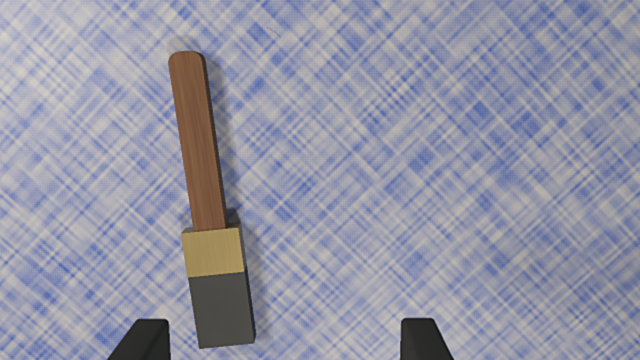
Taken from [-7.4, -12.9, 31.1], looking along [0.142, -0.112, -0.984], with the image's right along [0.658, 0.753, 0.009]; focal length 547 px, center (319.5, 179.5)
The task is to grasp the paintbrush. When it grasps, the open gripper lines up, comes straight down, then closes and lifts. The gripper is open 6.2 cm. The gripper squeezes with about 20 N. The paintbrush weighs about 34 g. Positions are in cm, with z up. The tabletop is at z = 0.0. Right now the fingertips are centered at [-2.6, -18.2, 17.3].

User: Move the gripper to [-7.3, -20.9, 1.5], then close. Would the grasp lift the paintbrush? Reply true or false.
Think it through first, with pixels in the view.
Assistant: Open fingertips: [150, 178] and [263, 178]
Their height above the table: 1.5 cm
Way in: clear.
Between the pads: nothing. They close 0.3 cm short of it.
Answer: false

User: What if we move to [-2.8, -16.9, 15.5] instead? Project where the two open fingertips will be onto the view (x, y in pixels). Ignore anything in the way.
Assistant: [210, 285] and [417, 284]

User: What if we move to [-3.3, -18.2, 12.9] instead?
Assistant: [189, 270] and [367, 270]
